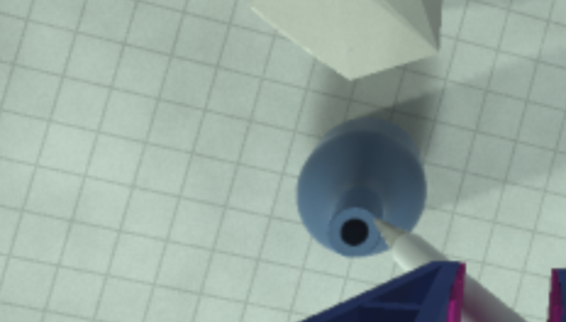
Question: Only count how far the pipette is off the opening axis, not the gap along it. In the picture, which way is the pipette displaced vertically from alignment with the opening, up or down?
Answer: Up

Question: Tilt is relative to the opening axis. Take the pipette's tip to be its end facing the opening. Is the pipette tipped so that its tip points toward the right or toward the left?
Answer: Its tip points toward the left.

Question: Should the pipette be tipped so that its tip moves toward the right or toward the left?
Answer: Its tip should move toward the right.

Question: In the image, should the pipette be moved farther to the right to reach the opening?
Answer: No

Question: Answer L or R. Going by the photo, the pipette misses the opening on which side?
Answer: R

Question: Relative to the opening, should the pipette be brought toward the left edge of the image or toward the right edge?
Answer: It should be brought toward the left edge.
